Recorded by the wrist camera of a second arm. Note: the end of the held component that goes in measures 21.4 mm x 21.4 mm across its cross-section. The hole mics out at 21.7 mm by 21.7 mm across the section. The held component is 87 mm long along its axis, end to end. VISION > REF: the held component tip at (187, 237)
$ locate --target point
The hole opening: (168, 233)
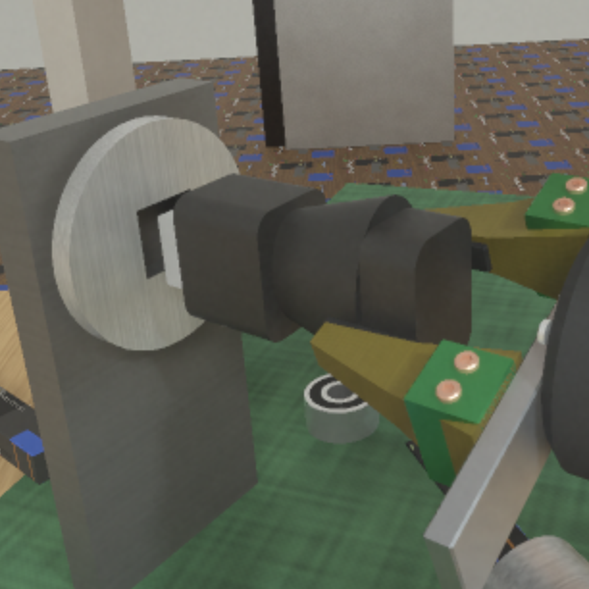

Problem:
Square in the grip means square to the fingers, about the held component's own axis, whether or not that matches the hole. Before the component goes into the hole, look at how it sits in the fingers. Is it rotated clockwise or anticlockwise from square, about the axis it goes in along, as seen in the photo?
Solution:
It's rotated clockwise from square.
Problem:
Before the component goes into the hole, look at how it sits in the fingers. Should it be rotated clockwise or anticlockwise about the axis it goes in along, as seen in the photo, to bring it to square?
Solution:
It should be rotated anticlockwise.
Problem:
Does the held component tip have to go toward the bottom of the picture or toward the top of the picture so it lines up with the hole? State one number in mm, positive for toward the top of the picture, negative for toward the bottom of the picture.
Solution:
-0.1
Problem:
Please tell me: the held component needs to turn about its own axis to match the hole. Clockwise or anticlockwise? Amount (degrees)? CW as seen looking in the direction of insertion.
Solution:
0 degrees
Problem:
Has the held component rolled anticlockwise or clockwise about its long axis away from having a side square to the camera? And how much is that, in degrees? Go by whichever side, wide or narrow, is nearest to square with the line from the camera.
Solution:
30 degrees anticlockwise
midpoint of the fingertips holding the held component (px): (366, 283)
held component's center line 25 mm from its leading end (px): (251, 253)
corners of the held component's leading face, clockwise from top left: (157, 216), (207, 194), (214, 256), (166, 281)
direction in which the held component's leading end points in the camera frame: [-0.82, -0.17, 0.55]
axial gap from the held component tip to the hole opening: 7.8 mm
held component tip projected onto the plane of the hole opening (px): (168, 233)
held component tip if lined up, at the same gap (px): (187, 238)
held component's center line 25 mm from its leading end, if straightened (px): (250, 253)
